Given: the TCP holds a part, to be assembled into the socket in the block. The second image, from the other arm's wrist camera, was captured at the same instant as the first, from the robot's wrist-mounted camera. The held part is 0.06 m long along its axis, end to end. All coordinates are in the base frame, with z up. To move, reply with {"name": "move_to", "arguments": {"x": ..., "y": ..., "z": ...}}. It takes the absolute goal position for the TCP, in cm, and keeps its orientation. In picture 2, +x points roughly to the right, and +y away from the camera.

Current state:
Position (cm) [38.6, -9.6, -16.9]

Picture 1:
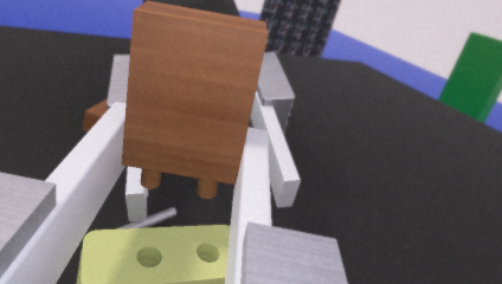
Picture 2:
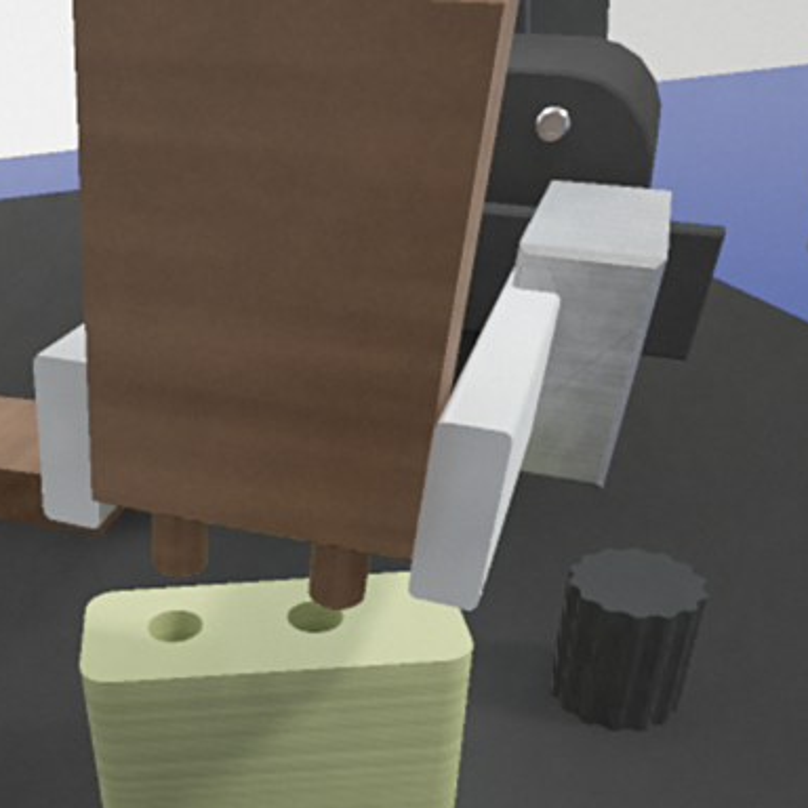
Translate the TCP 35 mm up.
{"name": "move_to", "arguments": {"x": 38.6, "y": -9.6, "z": -13.4}}
